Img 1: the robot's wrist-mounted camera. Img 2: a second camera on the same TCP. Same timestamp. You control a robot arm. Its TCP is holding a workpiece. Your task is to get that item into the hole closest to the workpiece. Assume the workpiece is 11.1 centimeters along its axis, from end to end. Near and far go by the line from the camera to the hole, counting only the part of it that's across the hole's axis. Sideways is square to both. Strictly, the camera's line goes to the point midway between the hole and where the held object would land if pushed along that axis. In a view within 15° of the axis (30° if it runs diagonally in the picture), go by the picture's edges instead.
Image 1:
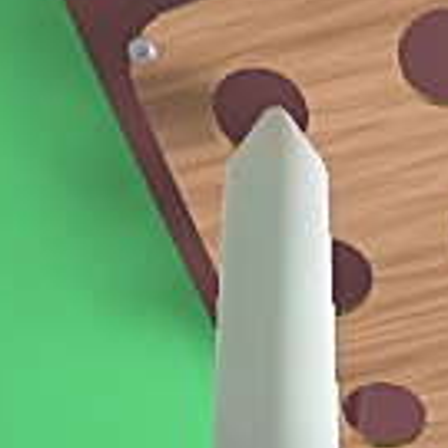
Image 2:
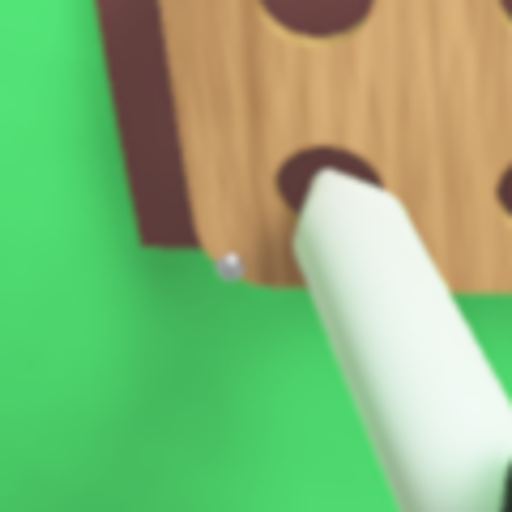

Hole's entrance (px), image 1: (258, 114)
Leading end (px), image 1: (275, 115)
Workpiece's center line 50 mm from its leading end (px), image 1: (275, 321)
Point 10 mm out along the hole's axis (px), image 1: (247, 134)
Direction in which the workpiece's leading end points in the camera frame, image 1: [0.00, -0.67, 0.74]
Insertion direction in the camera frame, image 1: [0.18, -0.40, 0.90]
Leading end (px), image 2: (326, 182)
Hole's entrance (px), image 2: (328, 192)
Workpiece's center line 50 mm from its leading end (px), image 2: (411, 365)
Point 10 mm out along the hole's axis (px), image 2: (321, 227)
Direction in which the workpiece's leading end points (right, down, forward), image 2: [-0.36, -0.45, 0.82]
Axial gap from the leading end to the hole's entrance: 2.9 mm
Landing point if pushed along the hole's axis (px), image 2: (328, 173)
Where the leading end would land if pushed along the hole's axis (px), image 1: (278, 110)
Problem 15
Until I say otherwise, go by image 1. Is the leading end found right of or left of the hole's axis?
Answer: Right
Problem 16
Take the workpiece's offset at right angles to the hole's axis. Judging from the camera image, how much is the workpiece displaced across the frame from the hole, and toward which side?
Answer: 3.2 mm toward the right
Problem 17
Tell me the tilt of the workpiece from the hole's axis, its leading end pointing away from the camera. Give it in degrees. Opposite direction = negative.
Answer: -13.3
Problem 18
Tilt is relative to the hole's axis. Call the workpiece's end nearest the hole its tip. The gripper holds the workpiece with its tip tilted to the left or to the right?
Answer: The tip is tilted to the left.
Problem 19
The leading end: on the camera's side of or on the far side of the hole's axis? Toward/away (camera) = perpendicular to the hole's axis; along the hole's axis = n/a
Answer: Camera's side
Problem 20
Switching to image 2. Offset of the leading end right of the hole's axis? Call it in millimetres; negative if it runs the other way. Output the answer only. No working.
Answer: -0.7
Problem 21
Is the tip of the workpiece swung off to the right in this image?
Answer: No.
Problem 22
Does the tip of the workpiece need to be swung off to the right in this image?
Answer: Yes.
